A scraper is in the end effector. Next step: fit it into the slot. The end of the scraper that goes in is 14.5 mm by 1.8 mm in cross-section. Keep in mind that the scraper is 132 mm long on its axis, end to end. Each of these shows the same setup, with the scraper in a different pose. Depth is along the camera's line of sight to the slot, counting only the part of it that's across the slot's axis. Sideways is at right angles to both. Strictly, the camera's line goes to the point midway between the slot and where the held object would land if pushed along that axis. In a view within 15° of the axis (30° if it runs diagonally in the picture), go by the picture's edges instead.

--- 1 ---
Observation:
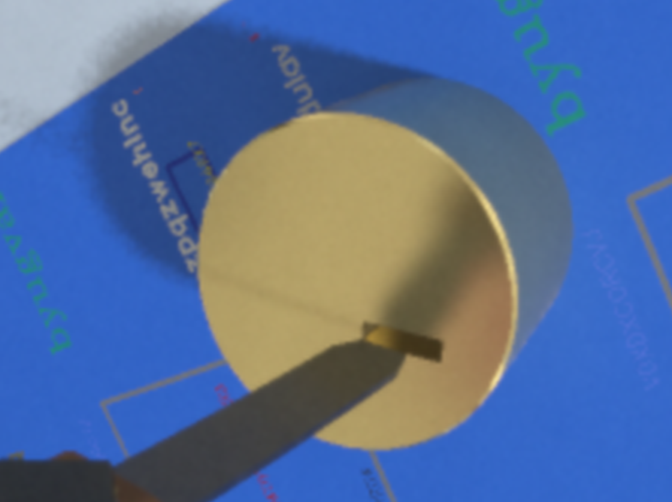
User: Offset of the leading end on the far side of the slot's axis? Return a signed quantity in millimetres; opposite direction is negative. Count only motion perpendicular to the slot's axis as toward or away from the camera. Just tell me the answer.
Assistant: 1.0

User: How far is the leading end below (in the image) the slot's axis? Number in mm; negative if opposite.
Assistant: -1.4

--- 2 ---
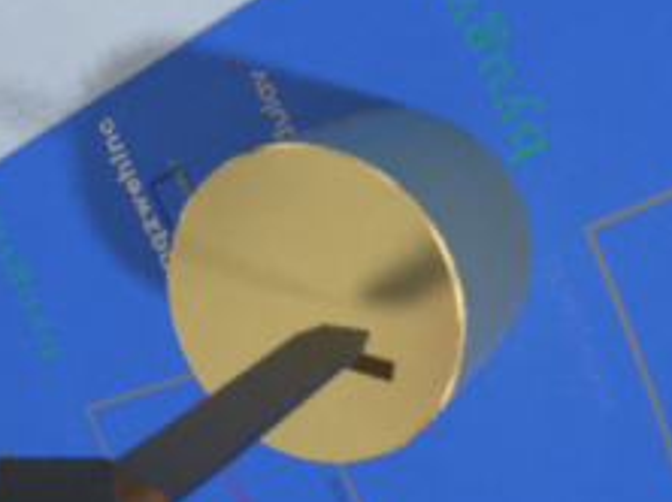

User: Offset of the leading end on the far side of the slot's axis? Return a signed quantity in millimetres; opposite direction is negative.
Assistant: -8.2

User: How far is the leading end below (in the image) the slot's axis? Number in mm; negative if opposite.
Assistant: -6.4

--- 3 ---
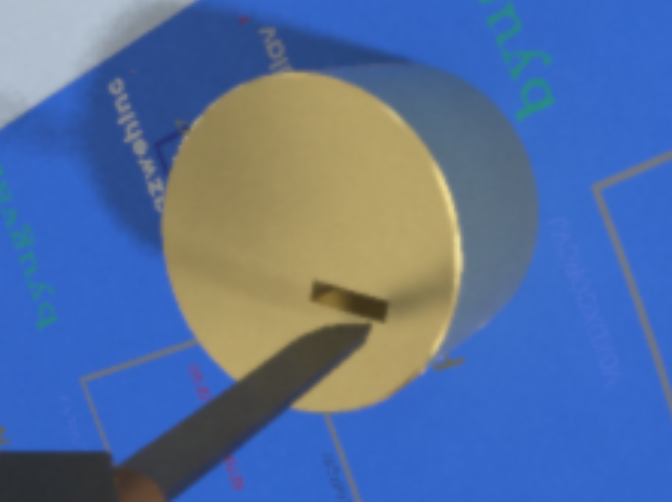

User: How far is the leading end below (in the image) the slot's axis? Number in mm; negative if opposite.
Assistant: 4.4

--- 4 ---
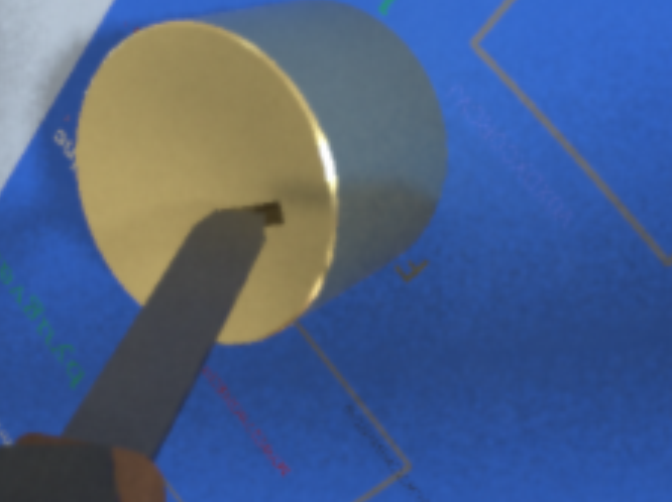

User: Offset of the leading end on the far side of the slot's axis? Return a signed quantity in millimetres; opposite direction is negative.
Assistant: -4.4

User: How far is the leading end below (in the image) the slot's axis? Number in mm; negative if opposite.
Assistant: -1.4

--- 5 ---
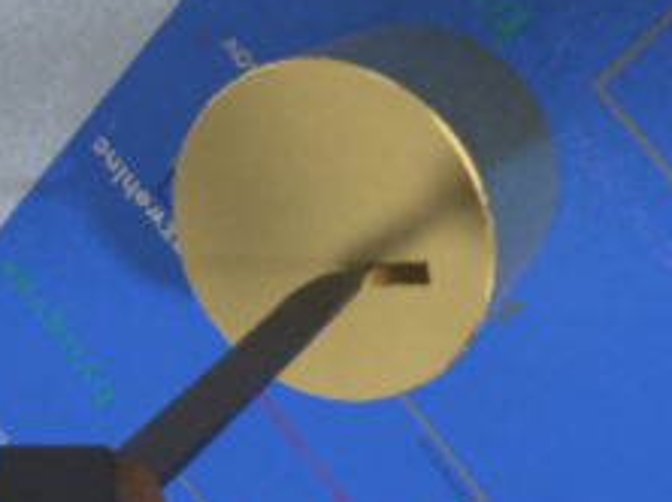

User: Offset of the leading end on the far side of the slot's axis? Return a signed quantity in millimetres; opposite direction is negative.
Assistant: 5.7

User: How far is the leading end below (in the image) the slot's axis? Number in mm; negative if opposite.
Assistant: -5.8

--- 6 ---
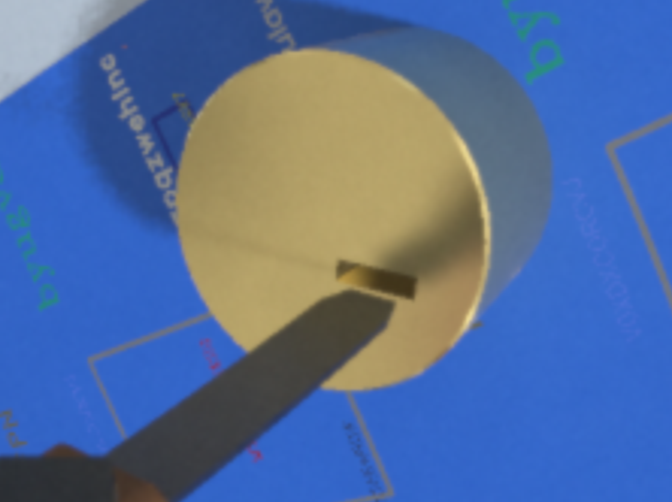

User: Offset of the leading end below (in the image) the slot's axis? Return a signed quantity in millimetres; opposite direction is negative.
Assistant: 1.1

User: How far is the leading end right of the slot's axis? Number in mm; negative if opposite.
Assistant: 2.3

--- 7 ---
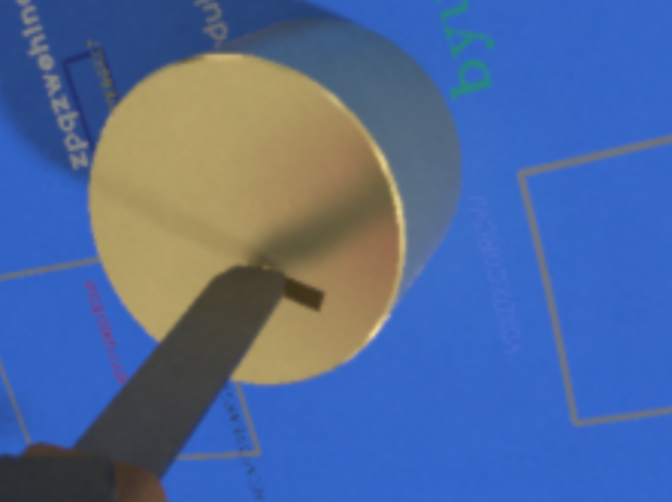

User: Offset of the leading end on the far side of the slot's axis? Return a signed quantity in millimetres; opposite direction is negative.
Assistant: 0.2

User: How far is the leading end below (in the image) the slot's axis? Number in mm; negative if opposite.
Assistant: -5.7

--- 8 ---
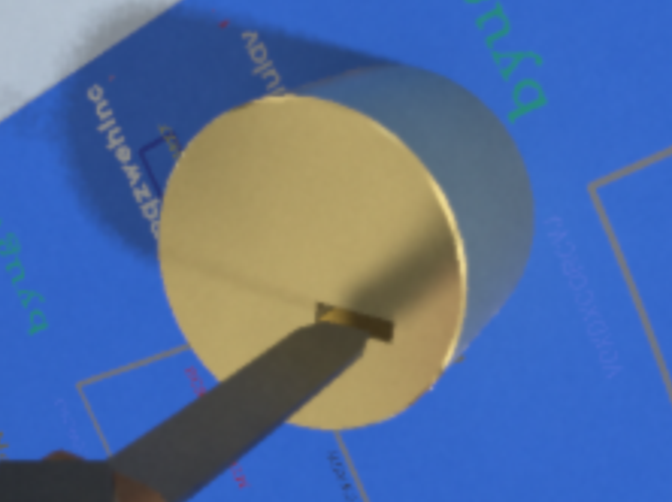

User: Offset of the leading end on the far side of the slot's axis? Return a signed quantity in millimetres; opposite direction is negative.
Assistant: 0.0

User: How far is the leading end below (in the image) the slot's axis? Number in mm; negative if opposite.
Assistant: 0.0
